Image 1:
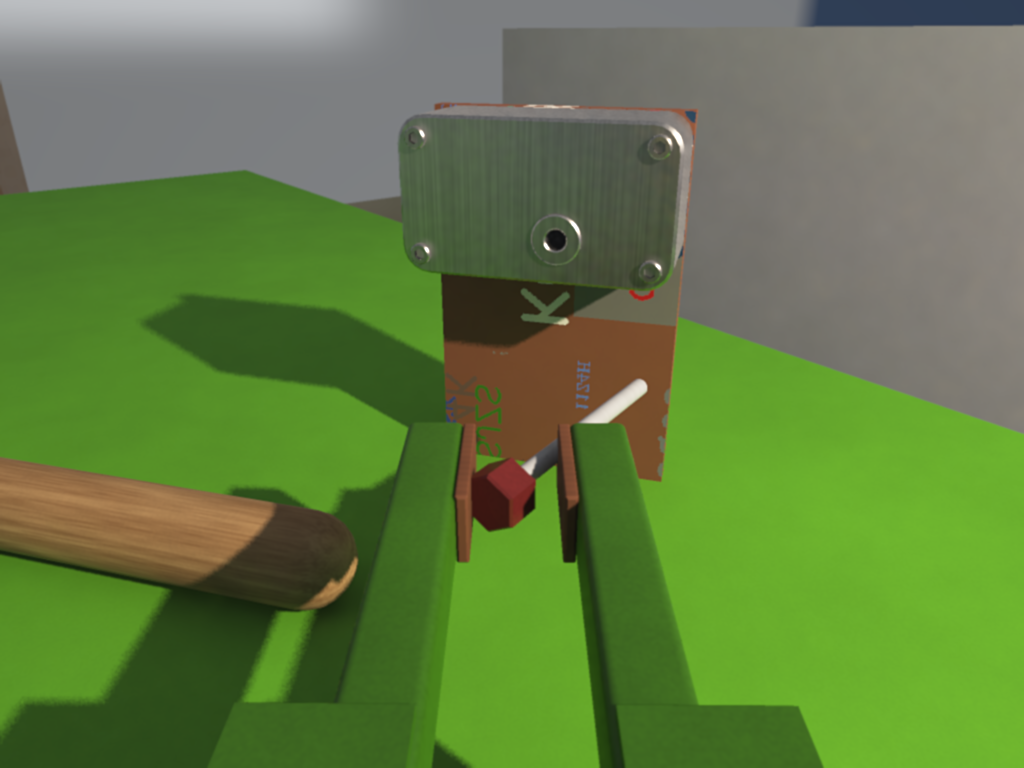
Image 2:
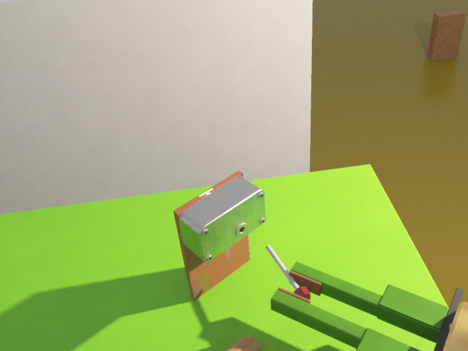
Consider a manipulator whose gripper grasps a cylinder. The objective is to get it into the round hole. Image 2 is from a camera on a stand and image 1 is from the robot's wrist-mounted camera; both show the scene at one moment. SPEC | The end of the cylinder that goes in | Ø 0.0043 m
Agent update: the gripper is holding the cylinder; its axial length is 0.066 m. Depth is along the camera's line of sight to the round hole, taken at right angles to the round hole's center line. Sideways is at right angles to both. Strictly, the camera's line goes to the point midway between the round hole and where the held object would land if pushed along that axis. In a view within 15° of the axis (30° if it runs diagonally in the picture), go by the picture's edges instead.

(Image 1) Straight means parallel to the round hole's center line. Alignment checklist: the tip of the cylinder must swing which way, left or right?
left
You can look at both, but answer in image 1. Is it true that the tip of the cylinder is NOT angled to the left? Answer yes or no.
yes
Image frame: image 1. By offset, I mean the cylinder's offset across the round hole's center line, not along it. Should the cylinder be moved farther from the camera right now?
No
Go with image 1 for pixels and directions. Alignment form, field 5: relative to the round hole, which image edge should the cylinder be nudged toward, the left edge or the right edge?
Left edge
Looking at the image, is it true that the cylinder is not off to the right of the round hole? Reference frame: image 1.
No
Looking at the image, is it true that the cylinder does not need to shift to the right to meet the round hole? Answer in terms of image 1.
Yes
